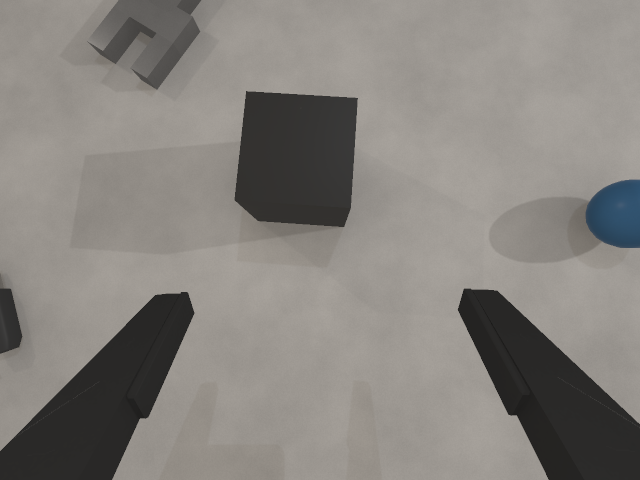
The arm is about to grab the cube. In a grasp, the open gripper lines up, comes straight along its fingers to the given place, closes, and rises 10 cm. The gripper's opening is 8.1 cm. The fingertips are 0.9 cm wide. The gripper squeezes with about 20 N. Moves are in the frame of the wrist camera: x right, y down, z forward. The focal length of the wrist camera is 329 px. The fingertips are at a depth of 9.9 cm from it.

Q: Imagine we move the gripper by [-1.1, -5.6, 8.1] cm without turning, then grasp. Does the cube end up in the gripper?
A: Yes

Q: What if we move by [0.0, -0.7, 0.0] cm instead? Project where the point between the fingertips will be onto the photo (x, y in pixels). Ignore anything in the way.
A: [325, 275]

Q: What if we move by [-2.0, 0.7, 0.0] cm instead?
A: [258, 322]
